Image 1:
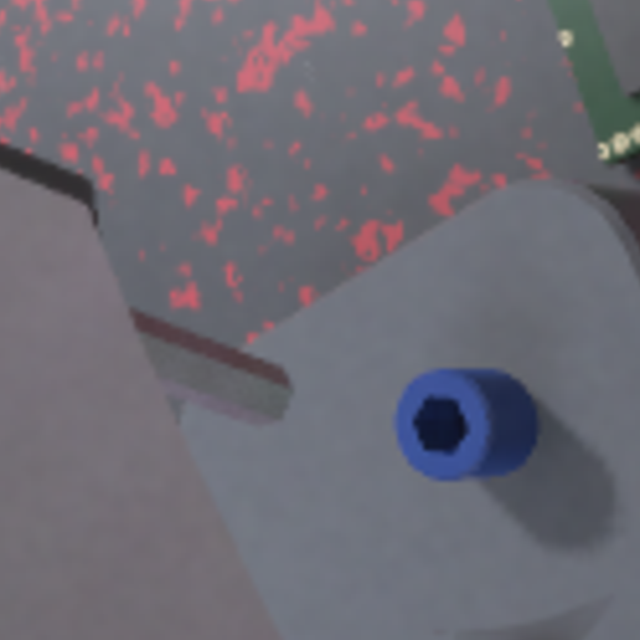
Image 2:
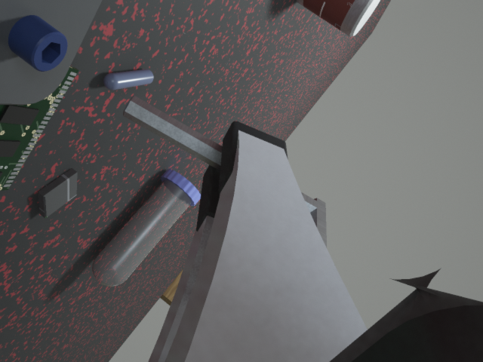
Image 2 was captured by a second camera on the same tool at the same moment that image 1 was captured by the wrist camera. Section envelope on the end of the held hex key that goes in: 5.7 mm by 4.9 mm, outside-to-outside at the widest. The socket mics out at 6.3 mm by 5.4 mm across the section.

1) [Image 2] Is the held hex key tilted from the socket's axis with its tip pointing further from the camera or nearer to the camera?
nearer
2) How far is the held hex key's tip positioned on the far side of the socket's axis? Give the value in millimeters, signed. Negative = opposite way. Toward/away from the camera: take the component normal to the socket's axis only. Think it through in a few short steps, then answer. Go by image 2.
Image 2: tip at (127,105), socket at (51,53)
Image 1: tip at (273,398), socket at (440,425)
Let g be the gap along the axis, d the offset away from image 2's camera, and s the offset downward in image 2
s ≈ -0.9 mm
In image 2 it looks 19.5 mm out along the axis: 0.81 g + 0.59 d = 19.5
In image 1 it looks -3.1 mm across the axis (down is positive): -1.0 d - 0.04 s = -3.1
Solving: g = 21.8 mm, d = 3.1 mm
So: 3.1
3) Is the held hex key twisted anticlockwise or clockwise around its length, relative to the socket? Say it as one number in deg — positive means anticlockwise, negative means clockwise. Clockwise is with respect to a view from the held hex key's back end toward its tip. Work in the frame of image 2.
18
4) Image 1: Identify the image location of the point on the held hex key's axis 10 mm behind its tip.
(182,364)
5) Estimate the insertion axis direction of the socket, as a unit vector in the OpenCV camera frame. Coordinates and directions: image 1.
[0.81, 0.01, 0.59]
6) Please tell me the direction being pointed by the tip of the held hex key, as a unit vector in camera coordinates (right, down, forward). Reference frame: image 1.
[0.86, 0.31, 0.41]
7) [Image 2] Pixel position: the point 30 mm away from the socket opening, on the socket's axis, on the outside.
(147,124)
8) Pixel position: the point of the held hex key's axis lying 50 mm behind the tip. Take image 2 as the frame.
(299,203)
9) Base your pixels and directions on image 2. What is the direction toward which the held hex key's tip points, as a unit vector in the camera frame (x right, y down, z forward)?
[-0.85, -0.48, -0.20]
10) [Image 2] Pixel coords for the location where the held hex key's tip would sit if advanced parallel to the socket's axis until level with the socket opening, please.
(60,55)
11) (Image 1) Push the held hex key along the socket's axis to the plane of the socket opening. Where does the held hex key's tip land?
(428,393)
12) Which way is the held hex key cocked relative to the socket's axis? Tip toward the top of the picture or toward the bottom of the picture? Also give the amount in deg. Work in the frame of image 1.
down, 18°
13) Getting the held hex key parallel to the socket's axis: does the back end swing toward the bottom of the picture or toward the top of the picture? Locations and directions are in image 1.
down
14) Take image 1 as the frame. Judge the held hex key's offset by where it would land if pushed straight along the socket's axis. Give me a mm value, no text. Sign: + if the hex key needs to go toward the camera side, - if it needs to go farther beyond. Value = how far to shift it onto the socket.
1.0
